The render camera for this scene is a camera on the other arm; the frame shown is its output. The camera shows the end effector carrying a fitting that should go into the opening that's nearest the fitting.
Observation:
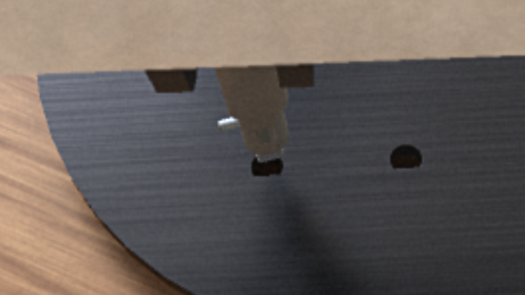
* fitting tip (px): [270, 152]
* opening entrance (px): [267, 166]
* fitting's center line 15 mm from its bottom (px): [258, 107]
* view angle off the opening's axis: 27°
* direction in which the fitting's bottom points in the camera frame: [0.00, 0.48, 0.88]
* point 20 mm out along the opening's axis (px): [252, 96]
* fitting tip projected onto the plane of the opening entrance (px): [273, 170]
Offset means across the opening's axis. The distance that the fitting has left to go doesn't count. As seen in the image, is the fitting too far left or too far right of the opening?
Too far right
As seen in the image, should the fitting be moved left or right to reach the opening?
Left
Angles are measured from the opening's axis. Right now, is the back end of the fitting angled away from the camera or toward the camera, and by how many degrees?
Toward the camera, 4 degrees
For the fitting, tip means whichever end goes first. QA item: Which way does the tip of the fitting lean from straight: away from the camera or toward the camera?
The tip leans 4° away from the camera.
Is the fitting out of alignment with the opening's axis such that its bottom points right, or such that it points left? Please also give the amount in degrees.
1° right
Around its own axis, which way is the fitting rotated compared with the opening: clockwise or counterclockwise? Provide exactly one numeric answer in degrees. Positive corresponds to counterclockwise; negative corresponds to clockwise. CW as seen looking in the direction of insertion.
11
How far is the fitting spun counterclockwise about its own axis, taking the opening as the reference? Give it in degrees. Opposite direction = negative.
11
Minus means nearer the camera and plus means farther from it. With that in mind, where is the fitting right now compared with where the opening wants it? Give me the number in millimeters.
-0.8 mm
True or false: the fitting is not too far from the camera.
True
